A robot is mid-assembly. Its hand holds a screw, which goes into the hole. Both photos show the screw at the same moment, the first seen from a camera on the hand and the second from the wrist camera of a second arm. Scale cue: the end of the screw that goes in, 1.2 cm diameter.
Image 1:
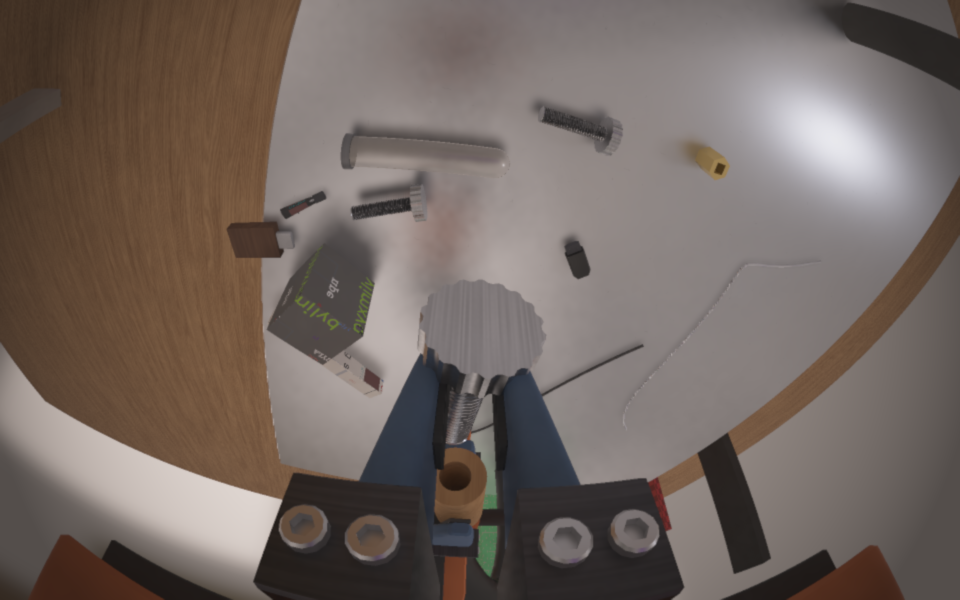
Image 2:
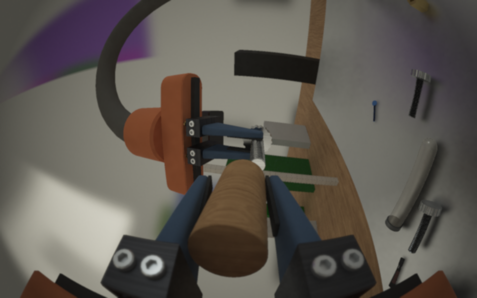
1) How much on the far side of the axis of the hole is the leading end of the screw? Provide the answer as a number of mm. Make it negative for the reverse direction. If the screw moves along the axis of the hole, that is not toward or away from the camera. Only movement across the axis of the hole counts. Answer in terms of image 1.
8.1
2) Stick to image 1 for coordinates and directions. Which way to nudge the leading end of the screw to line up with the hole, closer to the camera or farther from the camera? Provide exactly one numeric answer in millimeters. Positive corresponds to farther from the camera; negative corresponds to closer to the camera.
-8.1
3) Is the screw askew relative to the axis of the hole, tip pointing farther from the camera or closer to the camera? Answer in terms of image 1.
farther
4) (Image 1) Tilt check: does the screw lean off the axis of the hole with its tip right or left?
left
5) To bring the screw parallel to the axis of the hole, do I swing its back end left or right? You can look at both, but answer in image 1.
left
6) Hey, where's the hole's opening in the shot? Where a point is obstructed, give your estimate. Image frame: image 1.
x=455, y=476
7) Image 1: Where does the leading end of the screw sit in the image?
x=452, y=430
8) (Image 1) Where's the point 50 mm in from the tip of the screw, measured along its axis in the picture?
x=478, y=343
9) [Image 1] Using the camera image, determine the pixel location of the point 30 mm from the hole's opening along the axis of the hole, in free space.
x=452, y=448
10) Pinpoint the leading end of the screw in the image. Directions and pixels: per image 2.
x=257, y=165
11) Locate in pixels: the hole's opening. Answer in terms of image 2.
x=243, y=180
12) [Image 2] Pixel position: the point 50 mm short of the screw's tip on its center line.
x=257, y=141
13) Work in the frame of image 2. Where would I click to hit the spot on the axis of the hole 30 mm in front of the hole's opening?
x=246, y=163
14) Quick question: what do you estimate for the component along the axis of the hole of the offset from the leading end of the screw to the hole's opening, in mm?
27.3 mm
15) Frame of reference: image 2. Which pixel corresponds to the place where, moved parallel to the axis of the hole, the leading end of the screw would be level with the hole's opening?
x=256, y=181
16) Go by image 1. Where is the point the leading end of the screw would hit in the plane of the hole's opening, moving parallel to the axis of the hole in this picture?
x=455, y=457
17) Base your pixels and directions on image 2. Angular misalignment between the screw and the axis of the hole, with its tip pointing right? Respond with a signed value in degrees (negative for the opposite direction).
2
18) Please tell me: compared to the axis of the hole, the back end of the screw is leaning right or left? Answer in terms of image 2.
left
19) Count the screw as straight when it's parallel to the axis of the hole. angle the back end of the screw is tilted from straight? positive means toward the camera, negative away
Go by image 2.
+9°
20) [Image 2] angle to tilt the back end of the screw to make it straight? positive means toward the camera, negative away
-9°
